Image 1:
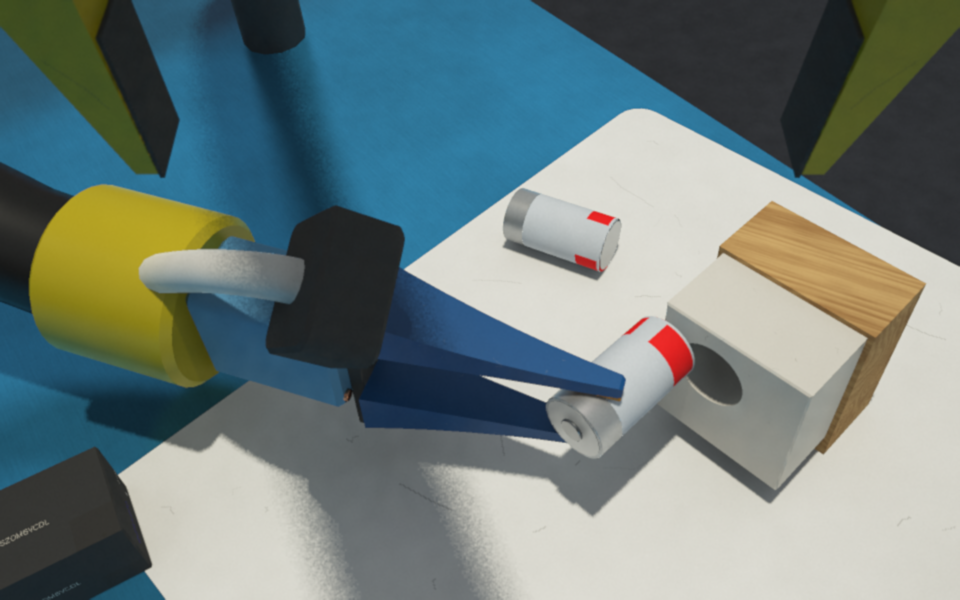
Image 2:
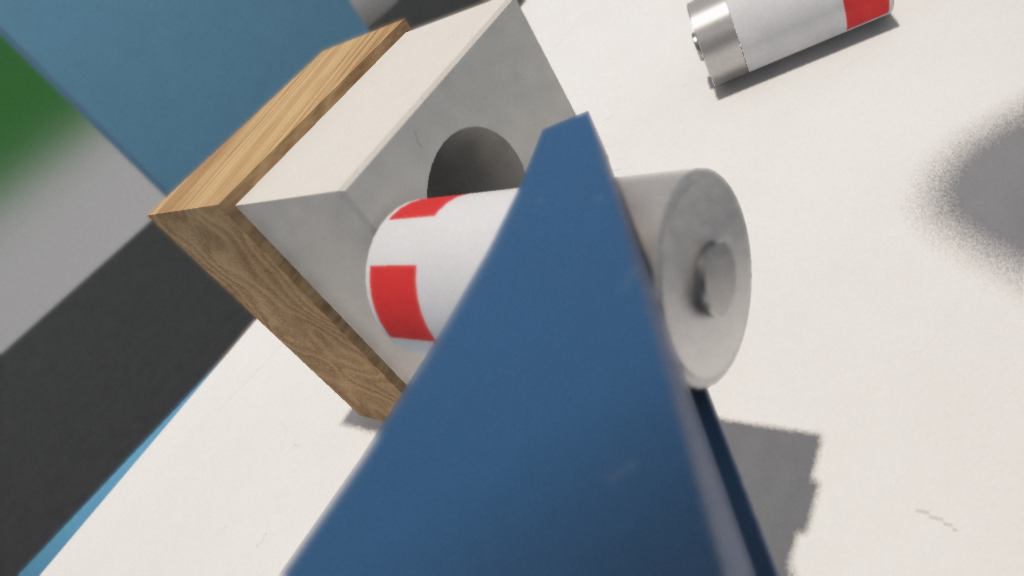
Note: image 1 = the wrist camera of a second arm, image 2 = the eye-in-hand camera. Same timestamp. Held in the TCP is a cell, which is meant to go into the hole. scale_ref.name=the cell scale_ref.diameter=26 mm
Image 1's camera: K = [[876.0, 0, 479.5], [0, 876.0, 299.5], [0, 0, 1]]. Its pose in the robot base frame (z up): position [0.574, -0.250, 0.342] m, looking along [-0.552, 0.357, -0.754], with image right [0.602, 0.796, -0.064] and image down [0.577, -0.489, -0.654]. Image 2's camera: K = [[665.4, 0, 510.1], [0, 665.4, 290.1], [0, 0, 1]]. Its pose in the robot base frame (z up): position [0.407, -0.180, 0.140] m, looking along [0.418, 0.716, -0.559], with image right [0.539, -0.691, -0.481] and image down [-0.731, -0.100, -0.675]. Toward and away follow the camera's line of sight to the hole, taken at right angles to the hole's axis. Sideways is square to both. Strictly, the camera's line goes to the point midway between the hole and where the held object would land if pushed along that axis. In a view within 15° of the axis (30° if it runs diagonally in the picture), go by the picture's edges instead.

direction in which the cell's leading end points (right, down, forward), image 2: [-0.75, -0.02, 0.66]
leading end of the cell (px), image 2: (428, 277)
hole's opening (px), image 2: (483, 202)
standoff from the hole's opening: 0 mm
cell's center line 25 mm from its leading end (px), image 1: (621, 385)
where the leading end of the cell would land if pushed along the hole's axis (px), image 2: (427, 277)
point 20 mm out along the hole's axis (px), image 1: (673, 409)
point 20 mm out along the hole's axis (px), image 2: (572, 194)
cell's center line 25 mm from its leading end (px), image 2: (544, 277)
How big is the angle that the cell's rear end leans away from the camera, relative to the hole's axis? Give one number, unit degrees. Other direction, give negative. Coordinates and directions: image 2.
0
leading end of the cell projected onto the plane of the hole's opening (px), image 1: (666, 344)
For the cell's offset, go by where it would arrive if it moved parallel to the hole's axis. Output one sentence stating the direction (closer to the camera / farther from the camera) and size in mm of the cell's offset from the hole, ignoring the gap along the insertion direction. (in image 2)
The cell is 15 mm closer to the camera.
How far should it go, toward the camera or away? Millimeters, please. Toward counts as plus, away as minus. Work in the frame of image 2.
-15 mm
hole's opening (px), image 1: (709, 374)
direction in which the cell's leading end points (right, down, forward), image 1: [0.72, -0.55, 0.42]
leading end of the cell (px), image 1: (666, 344)
